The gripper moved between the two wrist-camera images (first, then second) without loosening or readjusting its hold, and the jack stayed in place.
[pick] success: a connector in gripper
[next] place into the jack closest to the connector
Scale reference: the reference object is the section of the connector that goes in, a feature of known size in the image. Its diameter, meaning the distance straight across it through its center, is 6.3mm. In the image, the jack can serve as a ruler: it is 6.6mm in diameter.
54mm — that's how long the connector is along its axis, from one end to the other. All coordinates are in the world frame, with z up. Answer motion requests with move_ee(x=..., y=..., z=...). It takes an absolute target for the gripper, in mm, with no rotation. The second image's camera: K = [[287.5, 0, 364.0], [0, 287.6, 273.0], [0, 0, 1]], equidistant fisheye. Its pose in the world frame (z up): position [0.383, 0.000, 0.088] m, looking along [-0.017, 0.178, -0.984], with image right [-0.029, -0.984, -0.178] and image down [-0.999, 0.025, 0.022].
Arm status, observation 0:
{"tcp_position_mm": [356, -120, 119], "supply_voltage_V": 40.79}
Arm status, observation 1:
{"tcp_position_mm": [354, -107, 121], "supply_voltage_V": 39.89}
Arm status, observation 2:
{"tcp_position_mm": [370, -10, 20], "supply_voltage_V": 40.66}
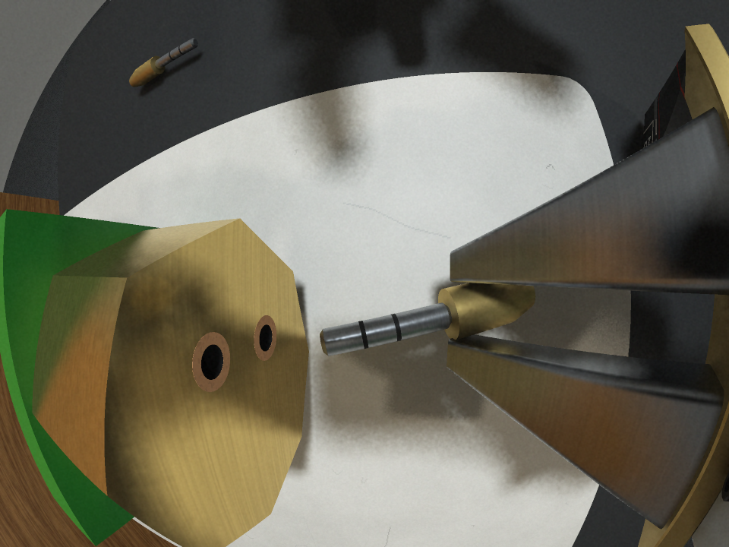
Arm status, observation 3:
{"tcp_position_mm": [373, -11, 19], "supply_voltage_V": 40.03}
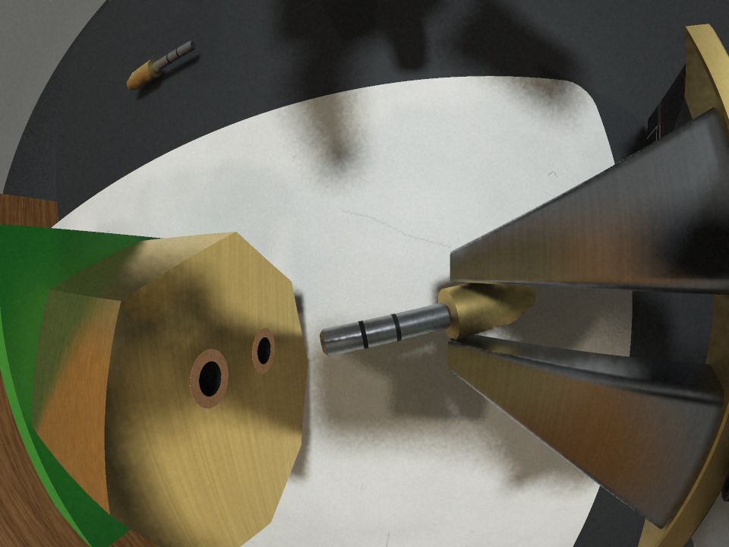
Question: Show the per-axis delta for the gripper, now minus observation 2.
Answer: [3, -1, -1]
